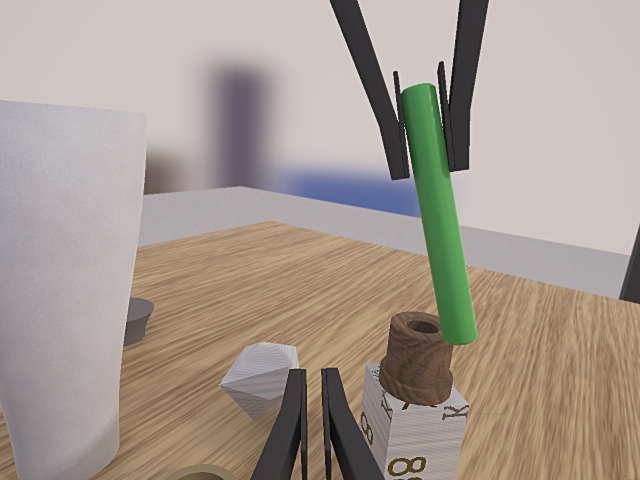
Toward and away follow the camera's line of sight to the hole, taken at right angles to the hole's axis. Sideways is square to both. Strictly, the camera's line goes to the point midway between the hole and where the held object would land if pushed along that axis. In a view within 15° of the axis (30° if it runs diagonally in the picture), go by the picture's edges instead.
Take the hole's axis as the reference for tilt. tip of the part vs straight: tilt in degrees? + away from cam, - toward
-2.5°

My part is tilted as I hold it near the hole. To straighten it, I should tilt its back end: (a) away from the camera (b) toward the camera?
b

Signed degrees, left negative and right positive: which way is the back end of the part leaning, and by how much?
-17.7°

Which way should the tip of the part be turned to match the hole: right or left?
Left

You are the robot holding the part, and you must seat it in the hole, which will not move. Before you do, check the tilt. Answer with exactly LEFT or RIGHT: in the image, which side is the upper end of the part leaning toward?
LEFT

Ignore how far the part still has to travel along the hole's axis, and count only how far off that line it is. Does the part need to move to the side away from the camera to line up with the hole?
Yes

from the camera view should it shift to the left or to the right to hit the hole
to the left
